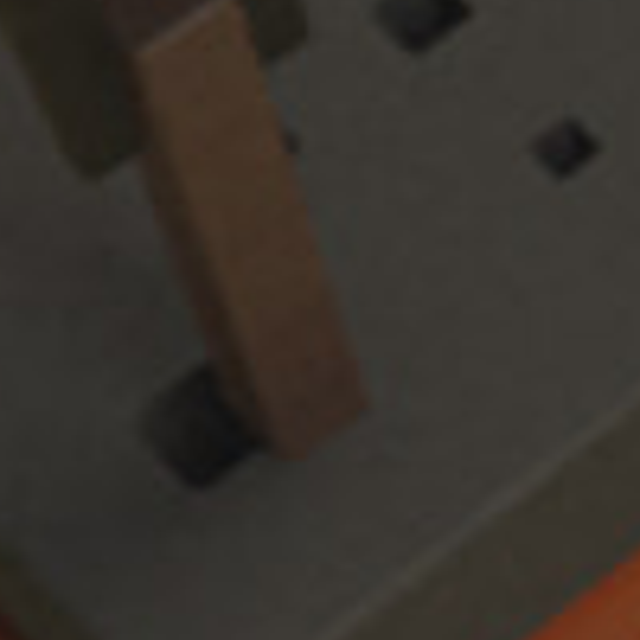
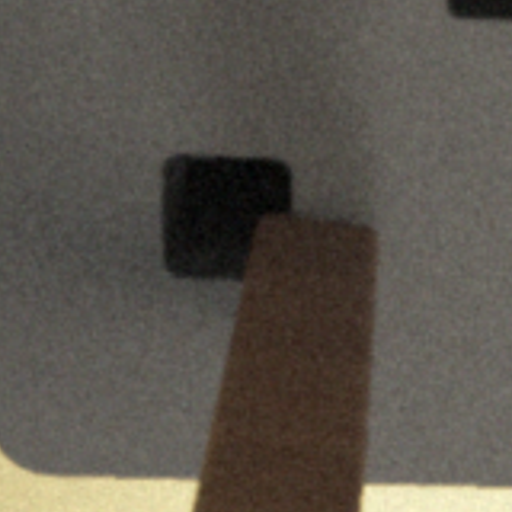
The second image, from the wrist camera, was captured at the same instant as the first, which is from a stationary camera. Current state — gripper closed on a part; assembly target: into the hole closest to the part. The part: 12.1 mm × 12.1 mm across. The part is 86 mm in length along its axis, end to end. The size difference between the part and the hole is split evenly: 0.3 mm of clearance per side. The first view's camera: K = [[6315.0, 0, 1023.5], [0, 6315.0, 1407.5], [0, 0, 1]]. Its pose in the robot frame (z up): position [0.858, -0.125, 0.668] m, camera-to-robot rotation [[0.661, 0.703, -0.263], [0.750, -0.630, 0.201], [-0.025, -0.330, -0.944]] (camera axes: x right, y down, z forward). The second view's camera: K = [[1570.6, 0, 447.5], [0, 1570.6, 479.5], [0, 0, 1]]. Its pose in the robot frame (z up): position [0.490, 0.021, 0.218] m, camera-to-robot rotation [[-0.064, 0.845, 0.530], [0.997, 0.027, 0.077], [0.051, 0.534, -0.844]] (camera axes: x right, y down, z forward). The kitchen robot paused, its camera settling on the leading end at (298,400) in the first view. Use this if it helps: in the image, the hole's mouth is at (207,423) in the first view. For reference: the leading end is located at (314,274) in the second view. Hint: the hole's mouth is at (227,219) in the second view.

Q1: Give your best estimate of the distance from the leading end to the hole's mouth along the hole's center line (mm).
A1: 0.8
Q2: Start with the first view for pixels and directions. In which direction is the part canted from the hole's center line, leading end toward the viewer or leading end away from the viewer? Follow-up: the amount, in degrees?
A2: 6° away
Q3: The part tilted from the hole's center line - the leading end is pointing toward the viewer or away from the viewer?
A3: away
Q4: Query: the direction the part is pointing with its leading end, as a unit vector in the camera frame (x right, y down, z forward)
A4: [0.05, 0.30, 0.95]
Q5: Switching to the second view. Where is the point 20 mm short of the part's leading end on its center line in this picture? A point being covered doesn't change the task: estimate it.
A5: (300,369)
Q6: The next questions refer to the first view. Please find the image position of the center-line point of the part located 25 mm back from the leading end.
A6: (258,288)
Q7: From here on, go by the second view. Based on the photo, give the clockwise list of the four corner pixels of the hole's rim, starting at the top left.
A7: (160,153), (293,158), (291,282), (163,278)
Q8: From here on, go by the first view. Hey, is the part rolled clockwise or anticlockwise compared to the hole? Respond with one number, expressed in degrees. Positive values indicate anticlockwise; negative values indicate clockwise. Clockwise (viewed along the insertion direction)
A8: -4
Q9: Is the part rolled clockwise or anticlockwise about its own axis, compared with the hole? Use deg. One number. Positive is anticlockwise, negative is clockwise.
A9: -4
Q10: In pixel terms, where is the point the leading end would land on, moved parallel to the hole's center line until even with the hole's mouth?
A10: (299,404)
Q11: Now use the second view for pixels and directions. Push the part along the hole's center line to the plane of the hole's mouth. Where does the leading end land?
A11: (314,271)
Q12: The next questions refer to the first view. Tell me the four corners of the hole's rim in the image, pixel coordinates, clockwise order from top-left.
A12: (124,422), (217,351), (290,424), (197,496)
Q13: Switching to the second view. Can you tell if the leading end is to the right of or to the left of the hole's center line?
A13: right
